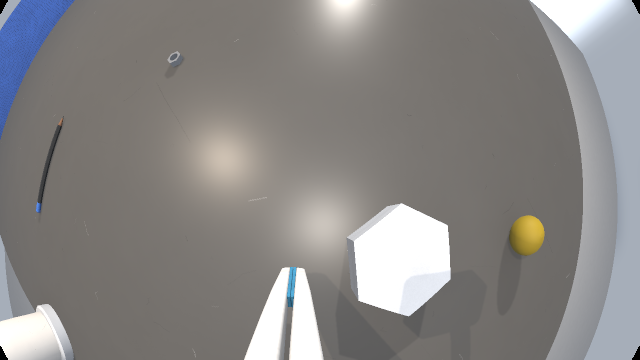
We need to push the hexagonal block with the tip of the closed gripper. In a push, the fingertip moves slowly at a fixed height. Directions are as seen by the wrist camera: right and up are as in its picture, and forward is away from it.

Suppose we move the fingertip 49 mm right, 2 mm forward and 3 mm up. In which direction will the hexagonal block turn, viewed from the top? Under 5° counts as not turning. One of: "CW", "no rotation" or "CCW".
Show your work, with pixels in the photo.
The push goes from (293, 272) to (381, 263).
In the photo, it goes mostly right.
The center of mass is at (399, 259). Projected to the push's height, it's at (404, 261).
The push's line passes through the center of mass.
Pushing right, through the center of mass, slides it with almost no turn.
Answer: no rotation

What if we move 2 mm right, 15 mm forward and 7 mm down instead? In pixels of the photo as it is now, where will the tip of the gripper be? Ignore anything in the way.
(300, 273)

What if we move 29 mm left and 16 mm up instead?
(241, 243)

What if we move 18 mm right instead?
(325, 272)

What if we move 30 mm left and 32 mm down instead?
(246, 314)
